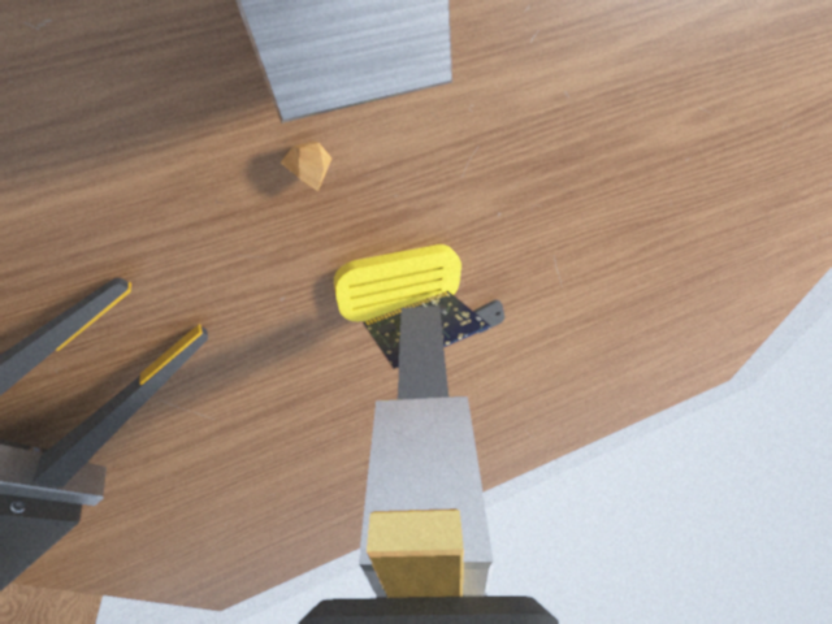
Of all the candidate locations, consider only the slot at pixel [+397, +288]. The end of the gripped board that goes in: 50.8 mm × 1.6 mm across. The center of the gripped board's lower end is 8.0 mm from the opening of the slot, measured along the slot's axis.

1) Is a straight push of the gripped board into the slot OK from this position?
No. Tilt the gripped board's rear end 10.2° left and 4.7° away from the camera, pivoting on its leading end. Roll it 2.7° clockwise, as seen from its rear end. Shift the gripped board 6.9 mm toward the camera. Then slide it straight in.
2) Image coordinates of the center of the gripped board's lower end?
(407, 306)
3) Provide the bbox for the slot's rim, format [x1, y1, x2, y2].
[349, 277, 442, 300]
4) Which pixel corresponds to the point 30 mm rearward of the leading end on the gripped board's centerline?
(435, 336)
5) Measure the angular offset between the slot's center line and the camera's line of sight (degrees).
40.8°
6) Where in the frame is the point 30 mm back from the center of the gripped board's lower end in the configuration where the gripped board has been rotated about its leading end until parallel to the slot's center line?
(427, 345)
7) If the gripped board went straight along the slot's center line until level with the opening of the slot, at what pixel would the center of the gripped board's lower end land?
(402, 297)
